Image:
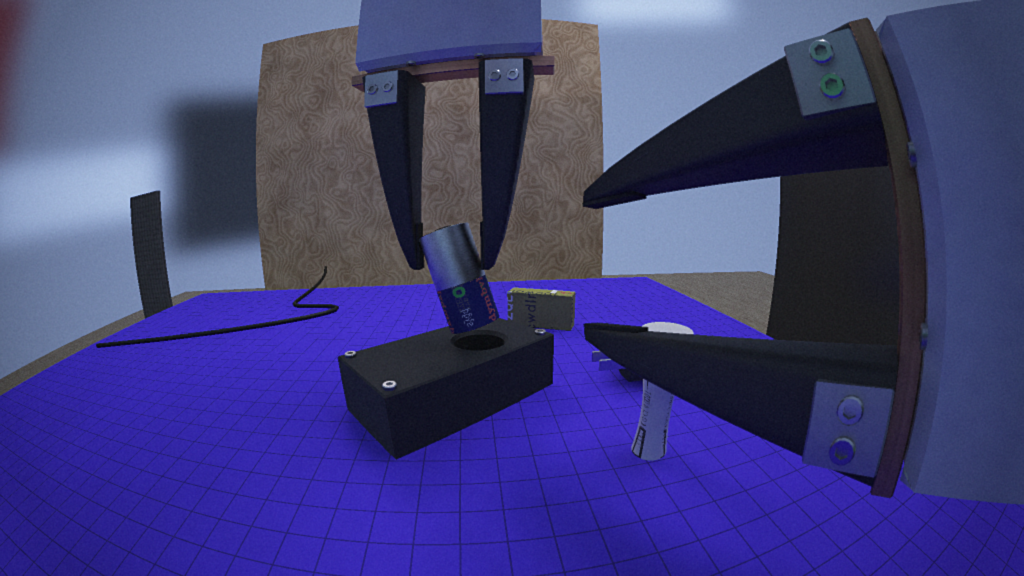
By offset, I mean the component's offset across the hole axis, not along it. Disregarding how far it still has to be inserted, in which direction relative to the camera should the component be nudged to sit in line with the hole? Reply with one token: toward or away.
away
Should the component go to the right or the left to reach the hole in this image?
The right
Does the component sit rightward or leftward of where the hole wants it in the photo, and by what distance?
Leftward, 2 mm
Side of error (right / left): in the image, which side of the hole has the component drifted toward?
Left
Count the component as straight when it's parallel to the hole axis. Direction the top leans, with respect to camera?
Away from the camera.
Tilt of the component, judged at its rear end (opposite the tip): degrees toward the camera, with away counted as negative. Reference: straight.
-8°
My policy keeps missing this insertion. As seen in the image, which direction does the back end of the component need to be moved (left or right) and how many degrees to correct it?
Right, 17 degrees
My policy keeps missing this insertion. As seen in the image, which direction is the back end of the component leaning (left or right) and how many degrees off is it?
Left, 17 degrees
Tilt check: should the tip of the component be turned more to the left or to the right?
left
